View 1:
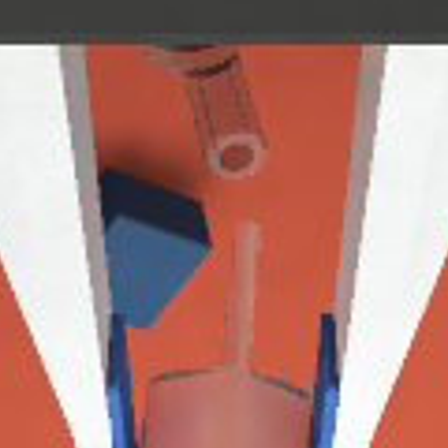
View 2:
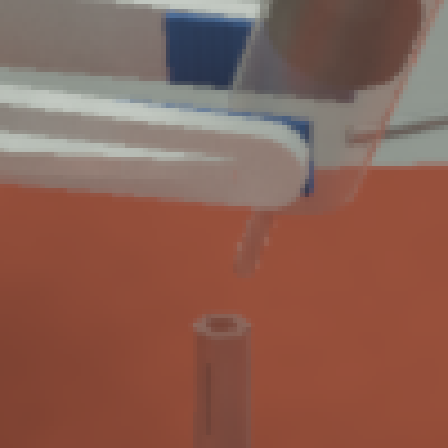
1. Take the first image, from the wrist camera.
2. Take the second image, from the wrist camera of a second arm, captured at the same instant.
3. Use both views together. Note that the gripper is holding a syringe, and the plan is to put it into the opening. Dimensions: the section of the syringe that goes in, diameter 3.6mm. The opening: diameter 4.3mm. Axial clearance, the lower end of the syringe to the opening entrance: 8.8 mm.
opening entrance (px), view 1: (236, 157)
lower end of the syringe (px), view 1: (248, 226)
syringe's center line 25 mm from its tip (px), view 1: (227, 425)
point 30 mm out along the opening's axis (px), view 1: (288, 341)
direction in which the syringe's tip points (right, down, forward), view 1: [0.10, -0.96, 0.26]
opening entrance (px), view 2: (221, 324)
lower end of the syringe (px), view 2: (242, 270)
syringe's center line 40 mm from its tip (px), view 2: (330, 52)
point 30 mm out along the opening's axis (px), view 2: (220, 120)
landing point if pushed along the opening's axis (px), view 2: (242, 328)
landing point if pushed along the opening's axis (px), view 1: (234, 177)
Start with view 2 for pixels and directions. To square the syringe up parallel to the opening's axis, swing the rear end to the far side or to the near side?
far side
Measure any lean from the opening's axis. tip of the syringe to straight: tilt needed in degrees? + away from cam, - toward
-22°
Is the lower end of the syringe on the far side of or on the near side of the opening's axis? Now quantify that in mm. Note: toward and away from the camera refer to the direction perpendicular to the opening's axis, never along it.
near side, 1.1 mm
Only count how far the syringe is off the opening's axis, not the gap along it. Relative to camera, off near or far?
Near
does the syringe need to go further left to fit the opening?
yes
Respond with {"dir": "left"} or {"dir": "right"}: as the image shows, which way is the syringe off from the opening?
{"dir": "right"}
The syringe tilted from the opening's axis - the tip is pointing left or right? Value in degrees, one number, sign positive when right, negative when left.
-15
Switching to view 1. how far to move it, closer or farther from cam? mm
closer, 2.9 mm
